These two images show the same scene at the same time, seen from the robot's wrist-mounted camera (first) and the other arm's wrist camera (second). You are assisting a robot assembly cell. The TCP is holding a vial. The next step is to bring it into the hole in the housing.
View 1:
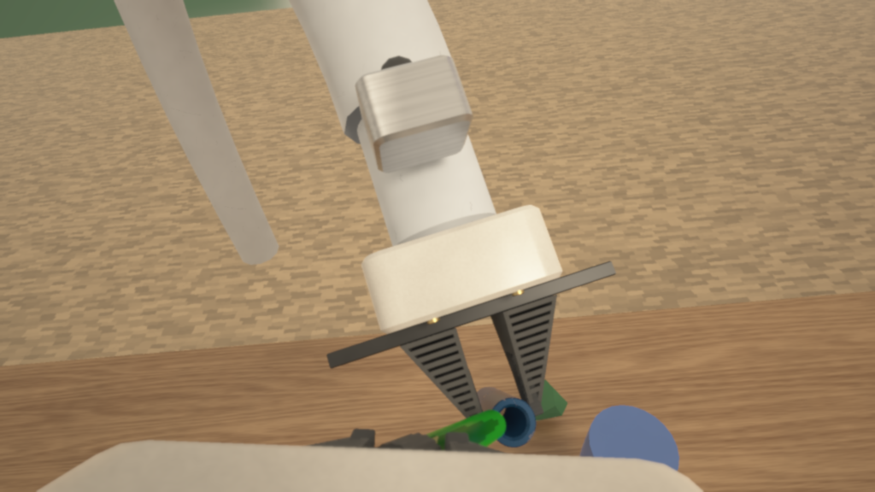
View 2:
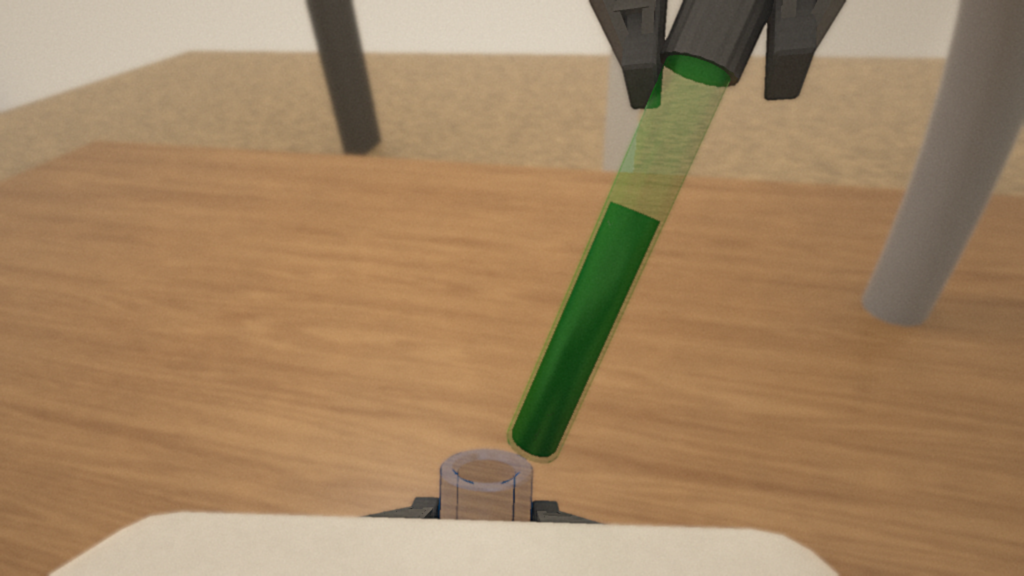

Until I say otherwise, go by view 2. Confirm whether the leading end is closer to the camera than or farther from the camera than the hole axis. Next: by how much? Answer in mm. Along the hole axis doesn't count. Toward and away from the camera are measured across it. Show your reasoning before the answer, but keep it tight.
View 2: leading end at (530, 447), hole at (486, 466)
View 1: leading end at (492, 424), hole at (512, 422)
Let g be the gap along the axis, d the offset away from view 2's camera, and s the offset to the right in view 2
s ≈ 8.1 mm
In view 2 it looks 3.4 mm out along the axis: 0.91 g + 0.41 d - 0.02 s = 3.4
In view 1 it looks -5.5 mm out along the axis: 0.21 g + 0.79 d - 0.57 s = -5.5
Solving: g = 5.0 mm, d = -2.5 mm
Answer: 2.5 mm closer

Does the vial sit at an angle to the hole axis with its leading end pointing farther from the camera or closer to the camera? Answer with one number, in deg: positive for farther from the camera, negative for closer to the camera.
7

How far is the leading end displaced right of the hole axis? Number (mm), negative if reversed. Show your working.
Leading end at (530, 447), hole at (486, 466)
Gap along the axis ≈ 5.1 mm
Pushed straight in, it lands at (529, 474)
Its miss has a component of 43.1 px right
Scale that way ≈ 5.36 px/mm
Offset = 43.1 / 5.36 = 8.0 mm
Answer: 8.0

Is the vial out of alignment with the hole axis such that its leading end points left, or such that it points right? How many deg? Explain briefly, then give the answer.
Leading end at (530, 447)
50 mm back along its center line: (645, 189)
If it were straight, that would be at (540, 170)
The difference has a component of 100.2 px right
At about 5.92 px/mm, that's 100.2 / 5.92 = 16.9 mm
Its tail end leans asin(16.9 / 50) = 20° that way, so its leading end points left
Answer: 20 degrees left
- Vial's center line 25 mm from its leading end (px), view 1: (473, 434)
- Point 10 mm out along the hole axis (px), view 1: (517, 426)
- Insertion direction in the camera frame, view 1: [-0.01, 0.25, 0.97]
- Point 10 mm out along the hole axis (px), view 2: (488, 415)
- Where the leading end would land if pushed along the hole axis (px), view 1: (490, 422)

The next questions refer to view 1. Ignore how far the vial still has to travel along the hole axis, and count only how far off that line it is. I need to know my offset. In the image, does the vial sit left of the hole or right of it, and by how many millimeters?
Left of it, 8.4 mm

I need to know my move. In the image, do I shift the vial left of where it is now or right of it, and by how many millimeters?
Right of it, 8.4 mm
